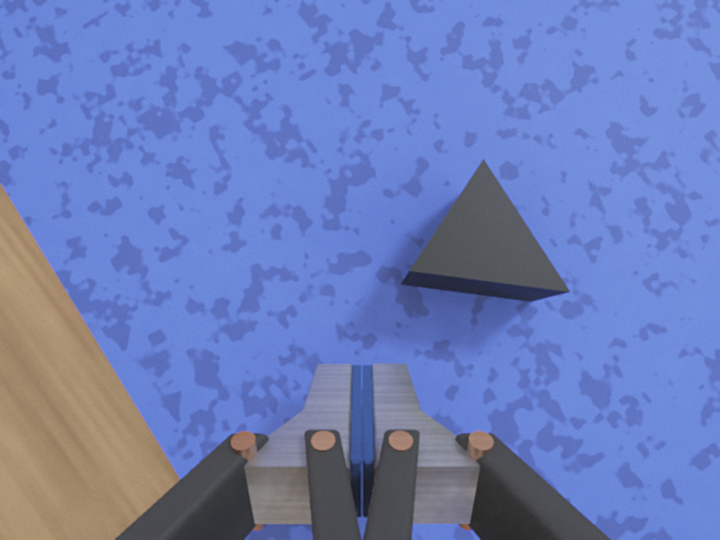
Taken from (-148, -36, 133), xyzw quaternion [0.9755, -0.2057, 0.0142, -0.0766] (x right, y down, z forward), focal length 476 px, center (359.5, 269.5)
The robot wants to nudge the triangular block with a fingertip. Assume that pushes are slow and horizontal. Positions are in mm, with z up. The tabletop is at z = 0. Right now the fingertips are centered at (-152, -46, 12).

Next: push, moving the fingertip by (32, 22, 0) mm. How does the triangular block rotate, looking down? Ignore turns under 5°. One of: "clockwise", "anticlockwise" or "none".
clockwise

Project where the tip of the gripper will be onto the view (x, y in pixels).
(439, 259)

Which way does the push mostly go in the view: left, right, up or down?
up
